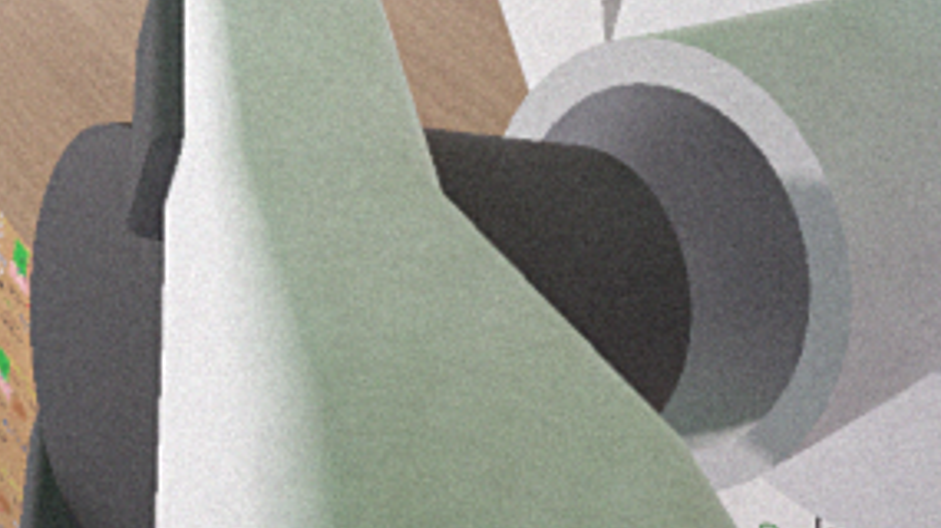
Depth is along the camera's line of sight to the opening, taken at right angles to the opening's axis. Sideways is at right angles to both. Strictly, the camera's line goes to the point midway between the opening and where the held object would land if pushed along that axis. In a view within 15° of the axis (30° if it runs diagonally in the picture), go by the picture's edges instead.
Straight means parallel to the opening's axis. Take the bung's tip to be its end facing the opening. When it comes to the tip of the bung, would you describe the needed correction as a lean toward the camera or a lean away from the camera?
Away
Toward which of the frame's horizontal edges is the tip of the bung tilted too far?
Toward the bottom edge
